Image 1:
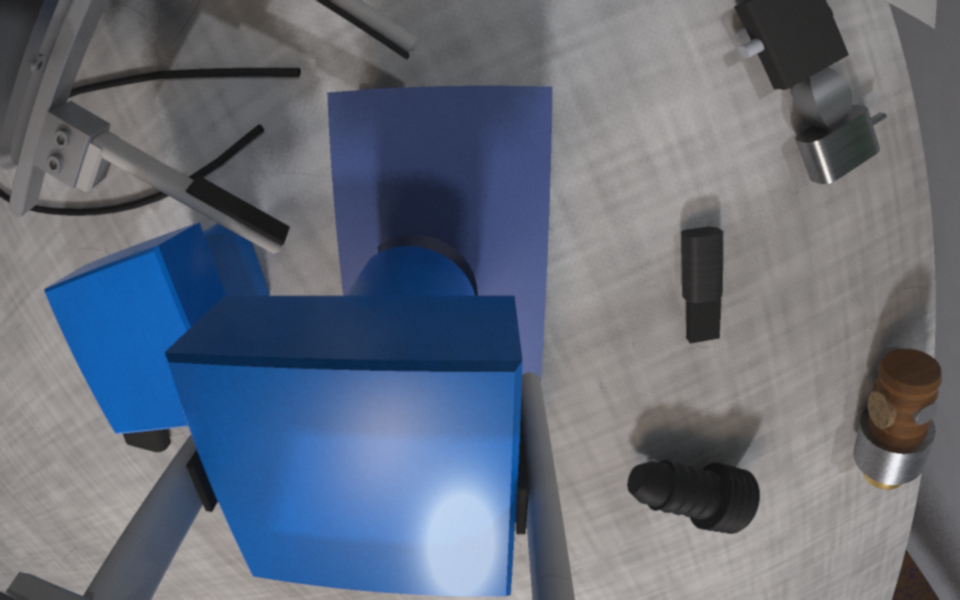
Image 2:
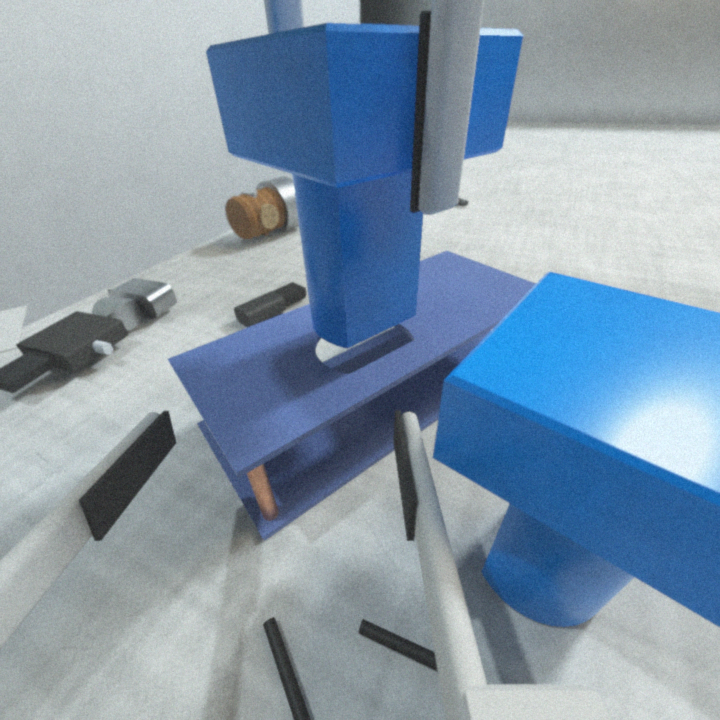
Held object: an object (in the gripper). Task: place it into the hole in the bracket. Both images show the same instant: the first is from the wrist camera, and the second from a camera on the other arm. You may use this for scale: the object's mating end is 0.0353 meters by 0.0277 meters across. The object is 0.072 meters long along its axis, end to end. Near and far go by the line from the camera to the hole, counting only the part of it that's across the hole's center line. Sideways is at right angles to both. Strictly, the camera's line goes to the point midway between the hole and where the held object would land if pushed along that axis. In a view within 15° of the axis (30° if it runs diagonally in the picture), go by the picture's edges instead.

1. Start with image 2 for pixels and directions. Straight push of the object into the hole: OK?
Yes. It's lined up and straight, so guide it straight in.
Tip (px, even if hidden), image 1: (411, 307)
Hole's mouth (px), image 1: (416, 294)
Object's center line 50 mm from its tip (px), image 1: (376, 417)
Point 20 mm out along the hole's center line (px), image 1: (405, 324)
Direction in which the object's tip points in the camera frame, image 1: [0.00, -0.39, 0.92]
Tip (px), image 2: (364, 320)
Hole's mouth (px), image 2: (365, 342)
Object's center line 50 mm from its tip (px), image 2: (359, 154)
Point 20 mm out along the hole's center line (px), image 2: (363, 292)
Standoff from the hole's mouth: 9 mm
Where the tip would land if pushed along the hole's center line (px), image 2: (365, 342)
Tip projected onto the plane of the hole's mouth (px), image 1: (416, 294)
